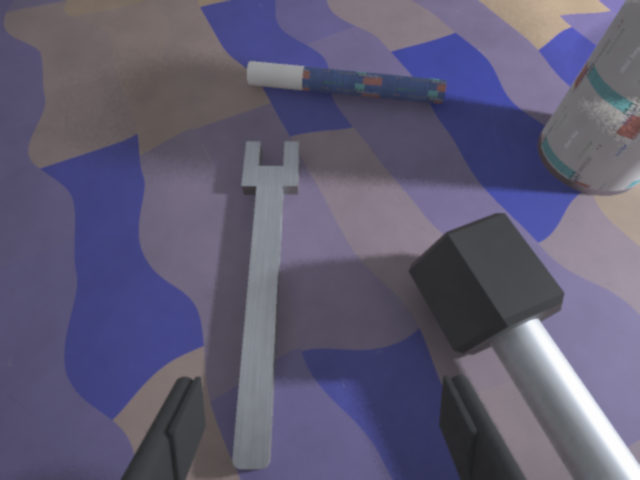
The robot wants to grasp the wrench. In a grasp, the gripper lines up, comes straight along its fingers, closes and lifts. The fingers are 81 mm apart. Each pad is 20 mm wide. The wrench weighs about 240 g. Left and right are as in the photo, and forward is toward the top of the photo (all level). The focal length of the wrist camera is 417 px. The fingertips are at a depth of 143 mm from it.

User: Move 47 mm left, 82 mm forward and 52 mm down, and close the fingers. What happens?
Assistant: It's held firmly, and lifts cleanly.

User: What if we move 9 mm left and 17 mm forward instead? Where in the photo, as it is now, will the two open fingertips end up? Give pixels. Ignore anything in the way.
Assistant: (185, 351) and (408, 350)

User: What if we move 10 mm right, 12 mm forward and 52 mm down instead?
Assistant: (256, 392) and (430, 391)
